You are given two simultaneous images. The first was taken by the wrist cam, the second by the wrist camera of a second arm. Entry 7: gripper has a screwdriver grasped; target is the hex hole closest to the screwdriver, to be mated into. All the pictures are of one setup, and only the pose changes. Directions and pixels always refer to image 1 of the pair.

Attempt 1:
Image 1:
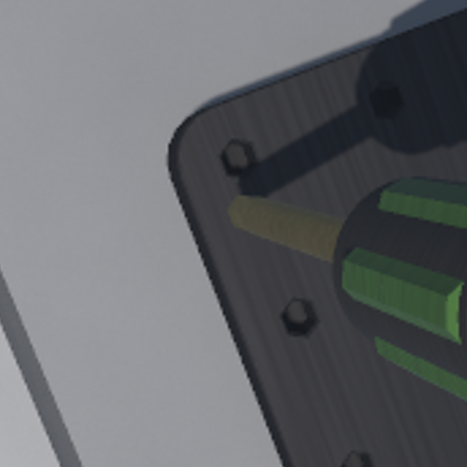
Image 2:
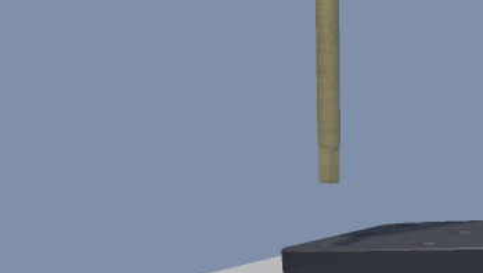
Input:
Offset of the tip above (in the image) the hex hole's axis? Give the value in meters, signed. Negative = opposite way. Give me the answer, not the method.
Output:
-0.0096

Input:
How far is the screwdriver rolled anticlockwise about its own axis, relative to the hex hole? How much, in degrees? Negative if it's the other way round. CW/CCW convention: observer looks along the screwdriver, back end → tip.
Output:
1.2

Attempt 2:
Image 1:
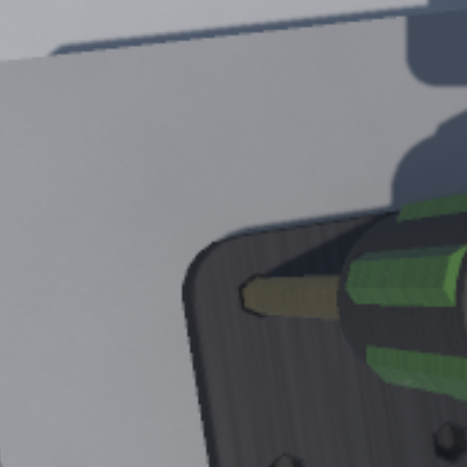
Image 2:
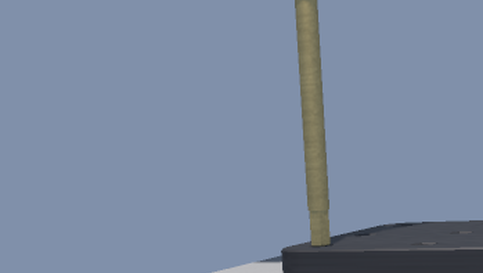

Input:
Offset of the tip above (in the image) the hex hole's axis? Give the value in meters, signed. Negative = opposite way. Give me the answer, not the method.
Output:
-0.0001

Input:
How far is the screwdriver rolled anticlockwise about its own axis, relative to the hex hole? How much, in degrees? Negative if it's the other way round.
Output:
0.0

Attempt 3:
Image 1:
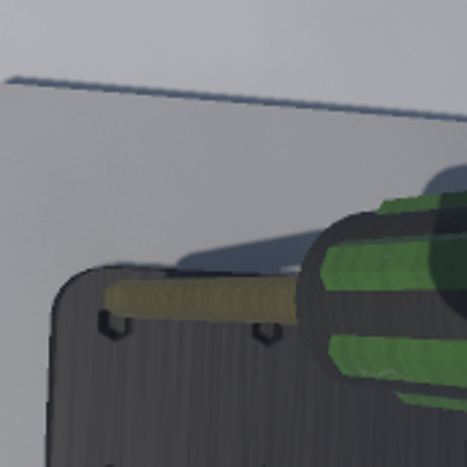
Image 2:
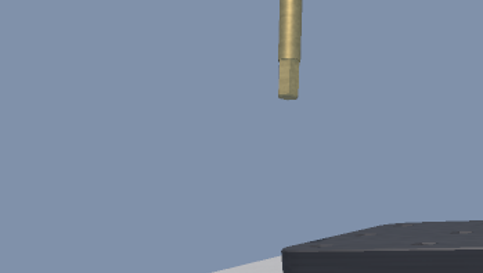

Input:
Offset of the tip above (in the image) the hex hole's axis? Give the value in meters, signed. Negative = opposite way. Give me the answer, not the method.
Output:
0.0042

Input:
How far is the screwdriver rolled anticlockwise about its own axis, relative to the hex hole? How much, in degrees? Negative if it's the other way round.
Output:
2.3

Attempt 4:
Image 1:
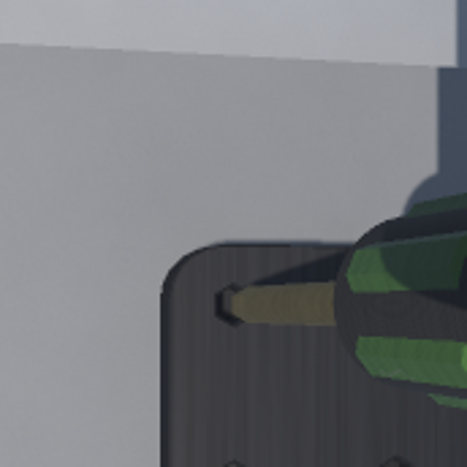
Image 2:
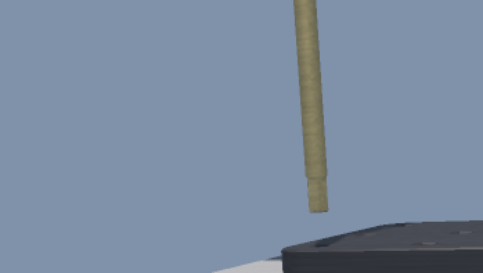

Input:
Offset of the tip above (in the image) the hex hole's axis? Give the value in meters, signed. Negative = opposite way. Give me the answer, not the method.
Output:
0.0000

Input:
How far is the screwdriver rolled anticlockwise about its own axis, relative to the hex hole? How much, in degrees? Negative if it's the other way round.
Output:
0.0

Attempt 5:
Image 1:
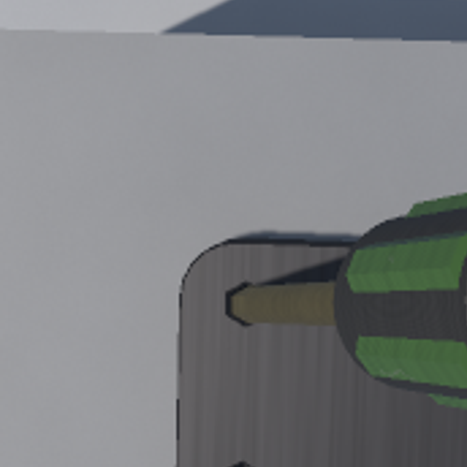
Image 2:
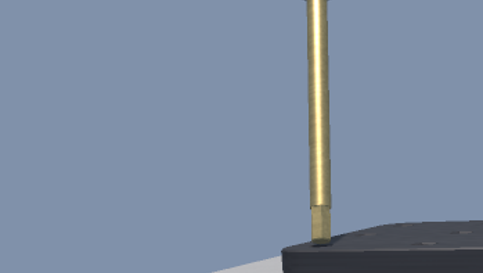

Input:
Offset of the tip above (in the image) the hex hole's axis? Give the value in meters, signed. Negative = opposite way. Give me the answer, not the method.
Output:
0.0000

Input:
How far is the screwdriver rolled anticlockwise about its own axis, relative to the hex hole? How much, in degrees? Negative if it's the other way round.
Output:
1.1
